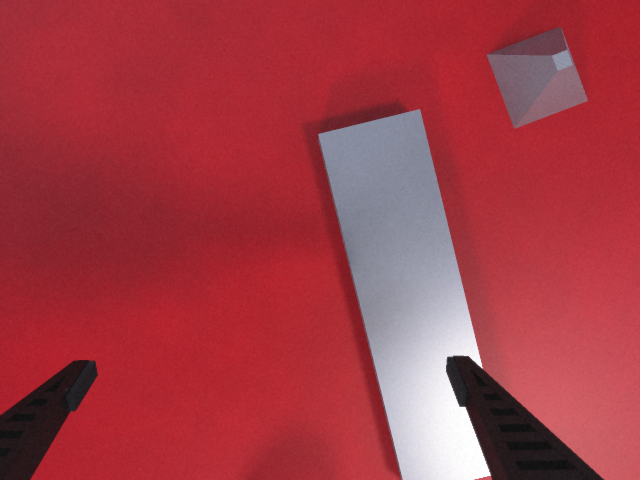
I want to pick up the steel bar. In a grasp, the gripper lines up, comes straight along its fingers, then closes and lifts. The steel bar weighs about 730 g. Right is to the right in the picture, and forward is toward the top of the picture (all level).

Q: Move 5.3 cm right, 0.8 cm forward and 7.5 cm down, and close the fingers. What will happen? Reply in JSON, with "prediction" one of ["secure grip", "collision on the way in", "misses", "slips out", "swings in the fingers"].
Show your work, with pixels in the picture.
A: Open fingertips: (291, 304) and (530, 302)
Their height above the table: 0.5 cm
Way in: clear.
The fingers overlap it by 1.1 cm from their tips.
Width at the pads: 4.5 cm
Once gripped, the pads press on it about 15° from head-on.
Weight: about 730 g
Center of mass: (410, 301)
The pads can hold that.
Answer: {"prediction": "secure grip"}

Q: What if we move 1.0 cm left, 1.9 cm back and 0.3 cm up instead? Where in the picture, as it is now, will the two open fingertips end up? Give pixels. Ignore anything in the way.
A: (58, 437) and (412, 433)

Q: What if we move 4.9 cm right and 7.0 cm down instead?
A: (282, 326) and (525, 323)

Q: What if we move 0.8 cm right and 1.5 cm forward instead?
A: (123, 316) and (472, 313)
